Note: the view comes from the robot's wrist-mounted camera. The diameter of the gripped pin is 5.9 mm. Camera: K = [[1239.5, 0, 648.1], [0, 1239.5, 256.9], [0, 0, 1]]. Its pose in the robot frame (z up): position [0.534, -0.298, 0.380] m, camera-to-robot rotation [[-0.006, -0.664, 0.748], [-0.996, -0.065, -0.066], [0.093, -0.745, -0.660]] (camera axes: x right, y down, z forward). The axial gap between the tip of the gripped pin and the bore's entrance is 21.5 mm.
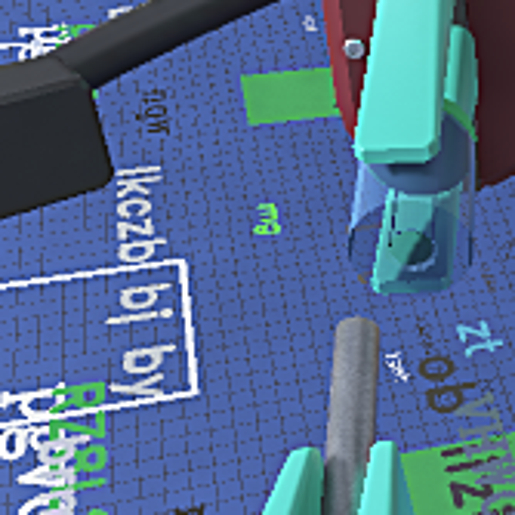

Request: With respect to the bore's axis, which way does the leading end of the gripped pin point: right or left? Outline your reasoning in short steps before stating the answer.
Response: Leading end at [358, 331]
20 mm back along its center line: [350, 445]
If it were straight, that would be at [344, 442]
The difference has a component of 6.6 px right
At about 8.49 px/mm, that's 6.6 / 8.49 = 0.8 mm
Its back end leans asin(0.8 / 20) = 2° that way, so its leading end points left
So: left

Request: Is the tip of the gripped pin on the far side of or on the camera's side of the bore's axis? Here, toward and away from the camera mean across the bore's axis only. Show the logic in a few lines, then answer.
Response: Leading end at [358, 331], bore at [411, 250]
Gap along the axis ≈ 21.5 mm
Pushed straight in, it lands at [370, 232]
Its miss has a component of 14.3 px towards the camera
Scale that way ≈ 5.31 px/mm
Offset = 14.3 / 5.31 = 2.7 mm
So: camera's side

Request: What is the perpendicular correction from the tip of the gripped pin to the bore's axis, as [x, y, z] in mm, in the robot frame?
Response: [0.3, -5.8, -3.4]

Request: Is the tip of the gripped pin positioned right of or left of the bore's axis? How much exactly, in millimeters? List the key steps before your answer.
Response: Leading end at [358, 331], bore at [411, 250]
Gap along the axis ≈ 21.5 mm
Pushed straight in, it lands at [370, 232]
Its miss has a component of 42.5 px left
Scale that way ≈ 6.91 px/mm
Offset = 42.5 / 6.91 = 6.2 mm
So: 6.2 mm left

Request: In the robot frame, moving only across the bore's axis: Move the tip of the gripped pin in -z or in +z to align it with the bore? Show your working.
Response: Move right ≈ 6.1 mm, along [0.08, -0.99, -0.12]
Move away from the camera ≈ 2.7 mm, along [-0.06, 0.11, -0.99]
z: 6.1 × -0.12 + 2.7 × -0.99 = -3.4 mm
So: -z

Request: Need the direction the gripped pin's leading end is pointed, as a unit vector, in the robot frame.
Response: [0.99, 0.12, -0.02]

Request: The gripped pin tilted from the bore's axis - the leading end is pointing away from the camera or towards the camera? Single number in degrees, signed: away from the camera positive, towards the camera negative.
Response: -1

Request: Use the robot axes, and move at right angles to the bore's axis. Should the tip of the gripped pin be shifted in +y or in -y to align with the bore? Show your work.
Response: Move right ≈ 6.1 mm, along [0.08, -0.99, -0.12]
Move away from the camera ≈ 2.7 mm, along [-0.06, 0.11, -0.99]
y: 6.1 × -0.99 + 2.7 × 0.11 = -5.7 mm
So: -y

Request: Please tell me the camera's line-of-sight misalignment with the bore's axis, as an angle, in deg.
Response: 39
